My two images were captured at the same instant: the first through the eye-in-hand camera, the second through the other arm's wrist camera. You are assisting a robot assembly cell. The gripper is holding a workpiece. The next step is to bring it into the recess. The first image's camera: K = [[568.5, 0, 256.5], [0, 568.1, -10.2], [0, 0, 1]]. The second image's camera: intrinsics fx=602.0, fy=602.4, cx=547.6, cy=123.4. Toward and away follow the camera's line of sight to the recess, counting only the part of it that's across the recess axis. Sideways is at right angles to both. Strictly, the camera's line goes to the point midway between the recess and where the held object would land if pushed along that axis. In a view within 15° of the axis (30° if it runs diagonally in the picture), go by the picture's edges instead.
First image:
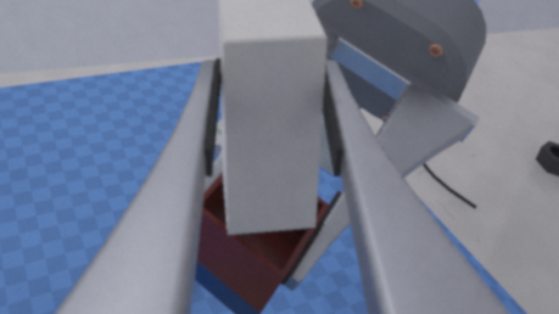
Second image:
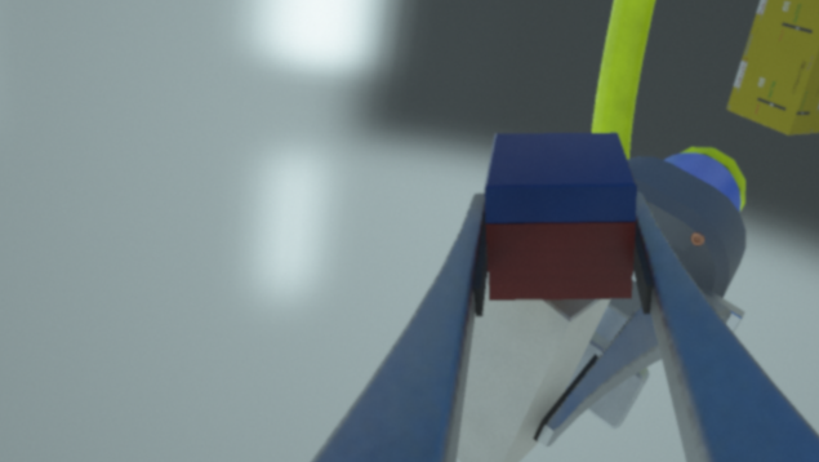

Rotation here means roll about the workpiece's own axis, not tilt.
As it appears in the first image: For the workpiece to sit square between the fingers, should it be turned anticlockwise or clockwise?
clockwise
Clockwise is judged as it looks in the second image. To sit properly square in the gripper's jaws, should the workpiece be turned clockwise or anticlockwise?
anticlockwise
